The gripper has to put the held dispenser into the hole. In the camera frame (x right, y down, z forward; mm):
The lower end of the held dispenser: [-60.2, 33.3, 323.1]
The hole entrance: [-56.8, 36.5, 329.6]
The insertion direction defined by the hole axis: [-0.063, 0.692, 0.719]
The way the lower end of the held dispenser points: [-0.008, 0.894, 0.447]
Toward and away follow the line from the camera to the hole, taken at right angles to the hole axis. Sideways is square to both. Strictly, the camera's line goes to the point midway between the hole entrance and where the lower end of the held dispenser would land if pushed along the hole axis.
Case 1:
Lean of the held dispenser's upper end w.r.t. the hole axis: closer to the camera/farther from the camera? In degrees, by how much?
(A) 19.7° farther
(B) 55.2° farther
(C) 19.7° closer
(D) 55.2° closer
A

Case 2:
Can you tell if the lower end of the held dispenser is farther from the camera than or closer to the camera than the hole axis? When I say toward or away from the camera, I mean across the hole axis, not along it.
Closer

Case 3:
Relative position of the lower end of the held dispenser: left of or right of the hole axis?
Left
